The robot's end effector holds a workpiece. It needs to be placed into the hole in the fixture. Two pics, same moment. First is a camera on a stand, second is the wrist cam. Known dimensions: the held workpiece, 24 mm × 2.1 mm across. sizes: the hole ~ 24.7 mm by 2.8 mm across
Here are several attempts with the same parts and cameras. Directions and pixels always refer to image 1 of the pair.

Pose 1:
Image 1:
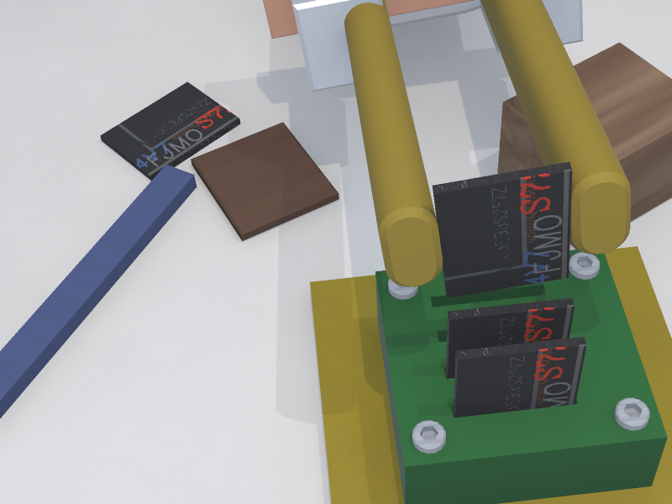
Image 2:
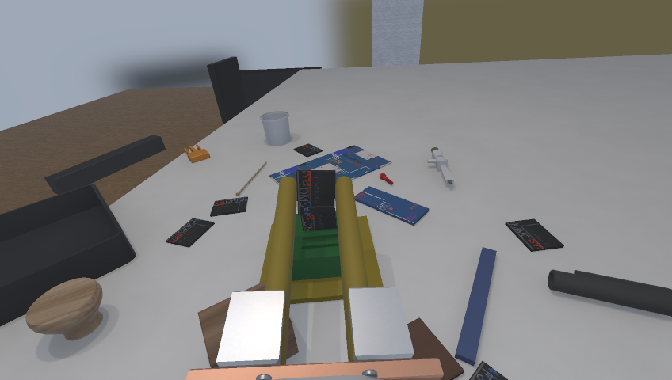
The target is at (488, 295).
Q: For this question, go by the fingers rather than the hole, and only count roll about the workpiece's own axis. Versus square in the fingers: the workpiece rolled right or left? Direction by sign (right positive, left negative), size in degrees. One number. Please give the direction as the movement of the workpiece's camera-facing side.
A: -1
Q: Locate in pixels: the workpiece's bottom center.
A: (506, 284)
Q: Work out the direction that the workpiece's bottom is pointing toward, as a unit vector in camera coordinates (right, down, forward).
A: [0.15, 0.60, 0.78]
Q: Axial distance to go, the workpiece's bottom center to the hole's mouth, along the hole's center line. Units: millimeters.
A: 17.5 mm

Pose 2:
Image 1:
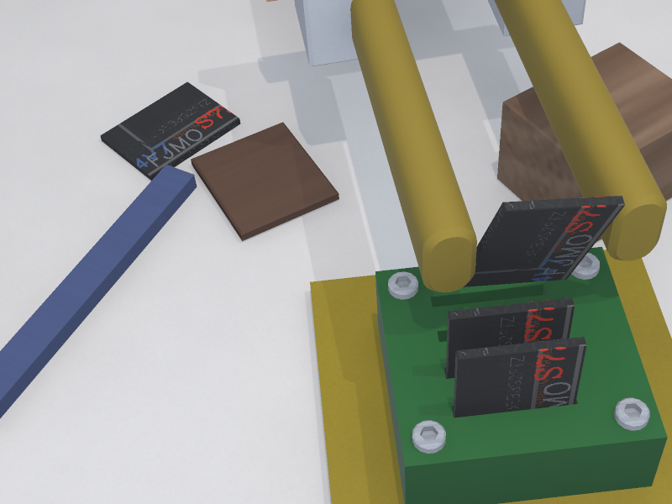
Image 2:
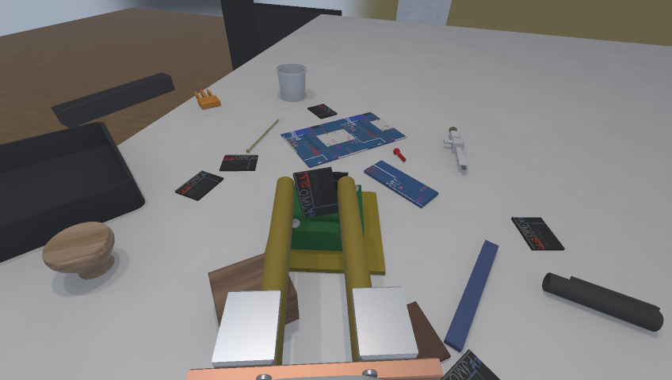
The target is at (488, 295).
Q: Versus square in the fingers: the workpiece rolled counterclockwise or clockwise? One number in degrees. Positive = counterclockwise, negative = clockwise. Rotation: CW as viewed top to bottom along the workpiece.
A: -1
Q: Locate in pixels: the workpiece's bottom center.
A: (512, 279)
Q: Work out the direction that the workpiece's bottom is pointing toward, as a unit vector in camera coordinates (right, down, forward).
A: [-0.16, 0.47, 0.87]
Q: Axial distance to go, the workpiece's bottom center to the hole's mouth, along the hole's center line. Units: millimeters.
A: 4.8 mm

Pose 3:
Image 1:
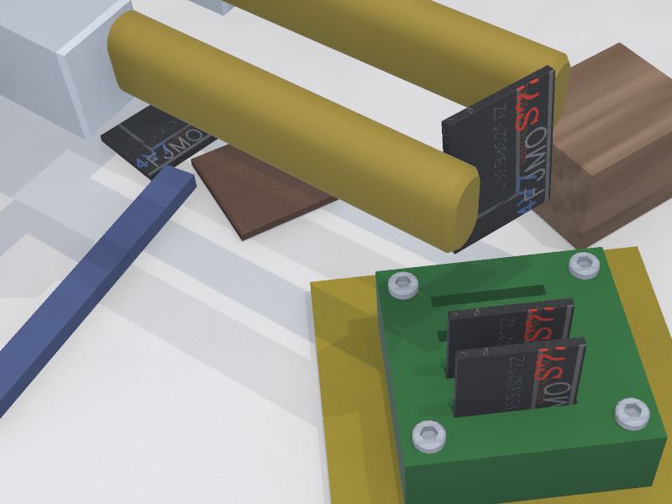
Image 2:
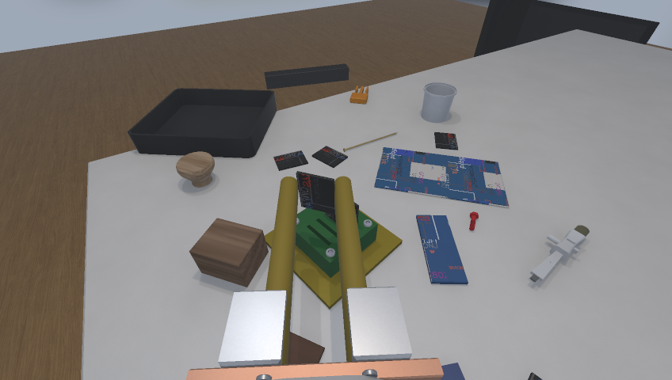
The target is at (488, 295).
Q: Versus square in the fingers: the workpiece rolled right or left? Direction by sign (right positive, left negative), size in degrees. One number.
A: -21
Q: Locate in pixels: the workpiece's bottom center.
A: (500, 223)
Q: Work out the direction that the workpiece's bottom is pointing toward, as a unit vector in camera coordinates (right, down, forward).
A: [0.11, 0.69, 0.71]
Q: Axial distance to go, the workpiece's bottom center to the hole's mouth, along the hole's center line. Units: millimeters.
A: 24.8 mm

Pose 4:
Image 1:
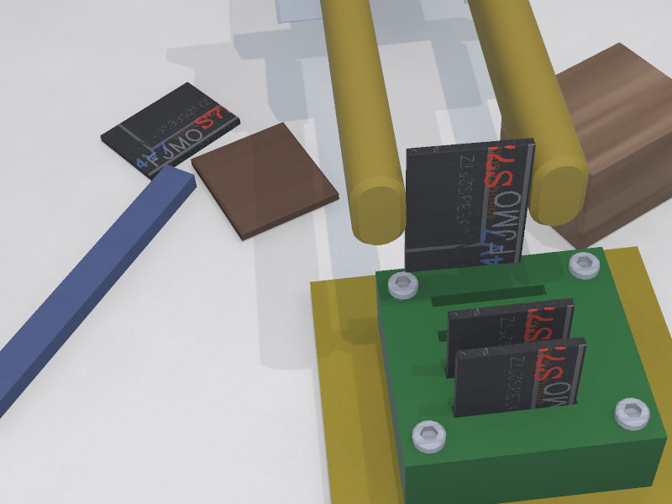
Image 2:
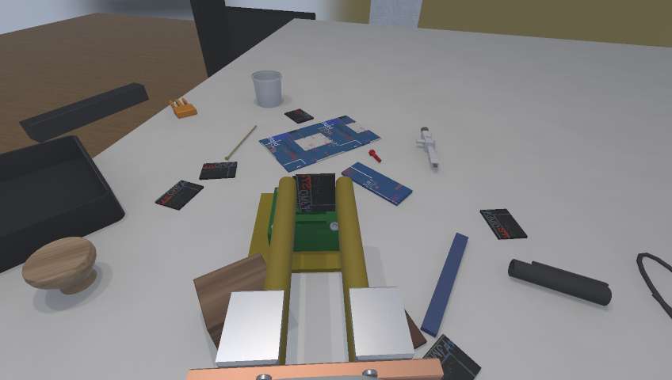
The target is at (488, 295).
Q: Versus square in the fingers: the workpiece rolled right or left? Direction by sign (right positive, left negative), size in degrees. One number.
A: 0
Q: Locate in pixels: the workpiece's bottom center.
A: (462, 264)
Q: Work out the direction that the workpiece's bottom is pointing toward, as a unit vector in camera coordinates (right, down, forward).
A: [0.03, 0.70, 0.71]
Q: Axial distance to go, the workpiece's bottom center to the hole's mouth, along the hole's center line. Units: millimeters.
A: 11.3 mm
